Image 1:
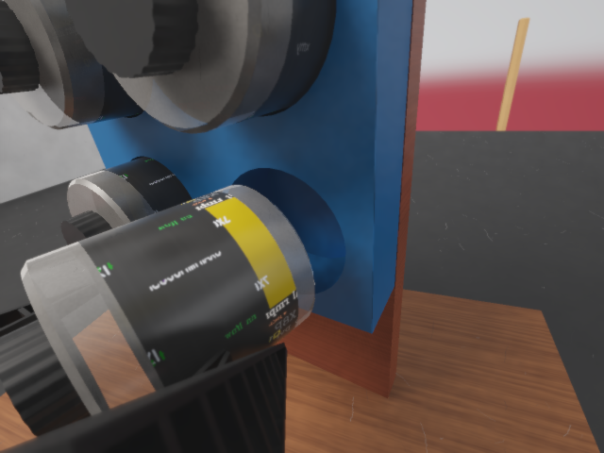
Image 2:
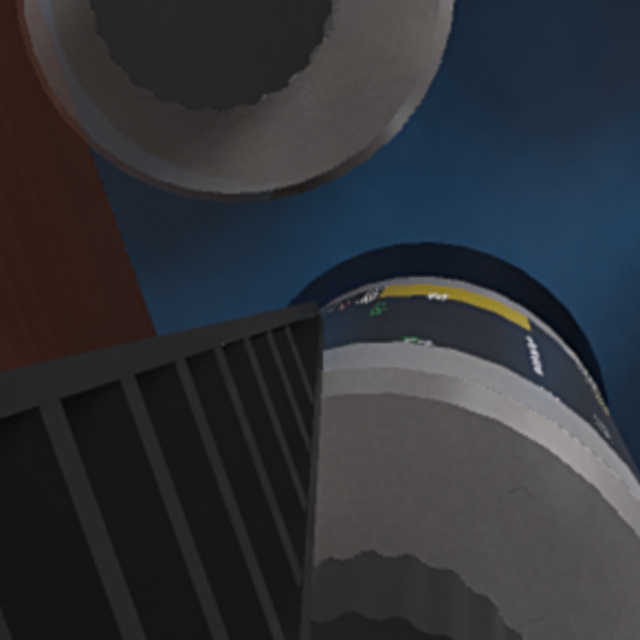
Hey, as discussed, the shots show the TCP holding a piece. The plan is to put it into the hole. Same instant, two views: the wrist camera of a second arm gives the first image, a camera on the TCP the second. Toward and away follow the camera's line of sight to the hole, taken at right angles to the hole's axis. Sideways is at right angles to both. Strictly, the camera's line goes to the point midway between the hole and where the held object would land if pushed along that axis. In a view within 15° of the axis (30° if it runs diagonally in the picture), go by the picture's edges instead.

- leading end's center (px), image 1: (262, 255)
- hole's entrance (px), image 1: (279, 236)
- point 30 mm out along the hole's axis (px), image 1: (238, 272)
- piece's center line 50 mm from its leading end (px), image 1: (149, 320)
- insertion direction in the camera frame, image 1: [0.51, -0.46, 0.73]
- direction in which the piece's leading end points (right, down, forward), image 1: [0.70, -0.39, 0.60]
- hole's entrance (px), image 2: (426, 419)
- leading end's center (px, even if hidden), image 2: (426, 474)
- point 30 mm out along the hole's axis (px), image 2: (427, 522)
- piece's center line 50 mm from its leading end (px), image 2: (401, 624)
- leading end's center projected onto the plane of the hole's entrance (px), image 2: (425, 426)
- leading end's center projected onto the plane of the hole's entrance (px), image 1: (282, 238)

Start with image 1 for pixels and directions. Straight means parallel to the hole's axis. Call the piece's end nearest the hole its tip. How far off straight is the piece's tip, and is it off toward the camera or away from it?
9.5°, toward the camera

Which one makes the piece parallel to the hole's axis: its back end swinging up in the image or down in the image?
down

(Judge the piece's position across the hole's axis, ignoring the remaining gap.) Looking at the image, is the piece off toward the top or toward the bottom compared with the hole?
It's off toward the bottom of the image.

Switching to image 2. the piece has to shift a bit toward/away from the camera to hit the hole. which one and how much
toward, 1.3 mm
